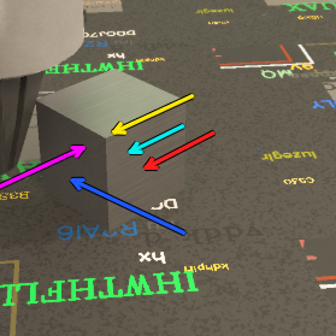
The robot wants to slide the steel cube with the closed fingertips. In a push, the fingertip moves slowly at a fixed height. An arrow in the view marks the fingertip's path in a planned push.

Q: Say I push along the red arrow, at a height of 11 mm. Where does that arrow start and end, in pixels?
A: From (213, 133) to (146, 167)

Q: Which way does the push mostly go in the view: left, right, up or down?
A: left

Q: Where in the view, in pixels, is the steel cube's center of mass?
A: (112, 146)

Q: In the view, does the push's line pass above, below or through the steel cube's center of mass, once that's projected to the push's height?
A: Below it

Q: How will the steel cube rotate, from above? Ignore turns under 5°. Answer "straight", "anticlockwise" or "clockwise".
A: clockwise
